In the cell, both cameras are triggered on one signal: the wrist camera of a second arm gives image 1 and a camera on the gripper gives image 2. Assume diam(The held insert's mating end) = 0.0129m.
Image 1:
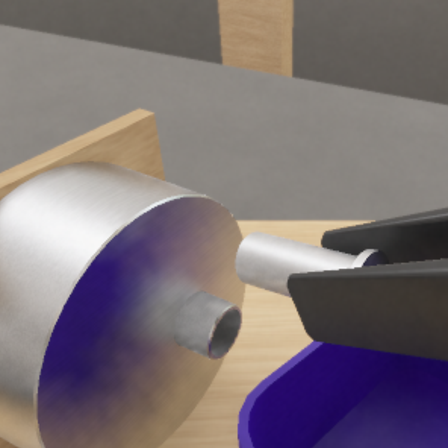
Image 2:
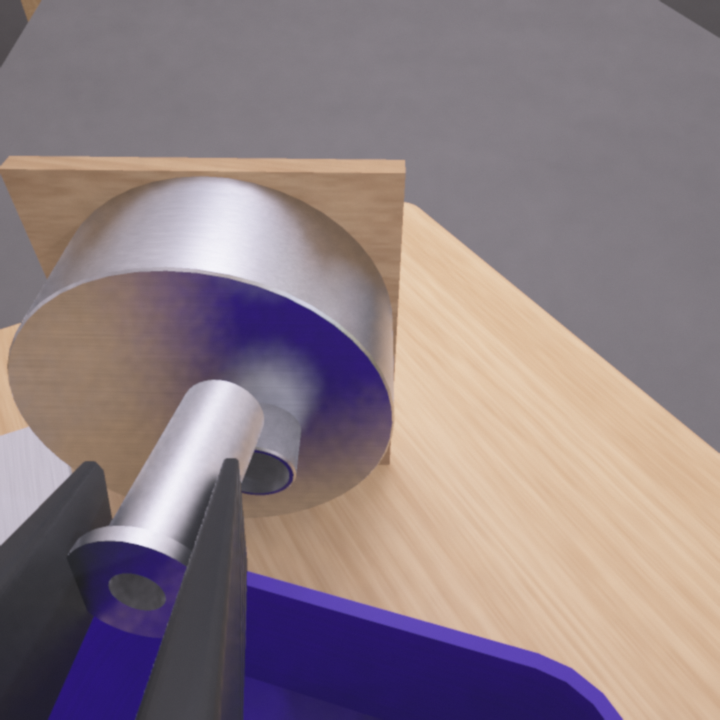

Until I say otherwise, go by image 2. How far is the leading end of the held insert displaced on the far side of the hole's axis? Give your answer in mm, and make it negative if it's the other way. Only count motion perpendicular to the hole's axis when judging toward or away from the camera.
-30

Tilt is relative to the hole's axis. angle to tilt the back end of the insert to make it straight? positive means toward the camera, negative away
-9°

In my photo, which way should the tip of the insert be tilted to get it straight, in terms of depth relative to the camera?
Toward the camera

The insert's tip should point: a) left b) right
a

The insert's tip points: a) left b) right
b

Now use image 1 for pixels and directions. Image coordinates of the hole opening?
x=226, y=332

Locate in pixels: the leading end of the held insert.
x=253, y=258

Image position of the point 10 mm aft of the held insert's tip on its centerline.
x=287, y=267

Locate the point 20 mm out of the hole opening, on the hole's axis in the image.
x=287, y=359

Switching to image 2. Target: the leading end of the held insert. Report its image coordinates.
x=223, y=413

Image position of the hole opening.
x=253, y=473

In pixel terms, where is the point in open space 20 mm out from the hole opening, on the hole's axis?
x=238, y=566

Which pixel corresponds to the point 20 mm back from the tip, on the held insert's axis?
x=176, y=510

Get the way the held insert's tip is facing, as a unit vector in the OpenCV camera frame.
[0.12, -0.56, 0.82]

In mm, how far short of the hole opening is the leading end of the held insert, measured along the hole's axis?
10 mm

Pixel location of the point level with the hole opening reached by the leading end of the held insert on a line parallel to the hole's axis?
x=234, y=367

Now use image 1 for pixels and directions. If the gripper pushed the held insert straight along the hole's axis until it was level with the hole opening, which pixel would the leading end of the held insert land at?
x=218, y=244
